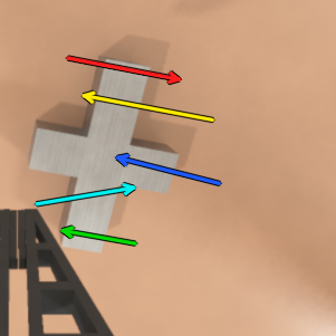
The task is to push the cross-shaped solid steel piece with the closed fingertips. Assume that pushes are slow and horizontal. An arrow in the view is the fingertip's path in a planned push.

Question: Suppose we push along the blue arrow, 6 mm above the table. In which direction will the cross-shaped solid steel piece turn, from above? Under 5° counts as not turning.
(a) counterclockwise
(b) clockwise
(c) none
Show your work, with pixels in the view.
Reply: The push goes from [219, 183] to [118, 157].
In the view, it goes mostly left.
The center of mass is at [99, 155].
The push's line passes through the center of mass.
Pushing left, through the center of mass, slides it with almost no turn.
Answer: c
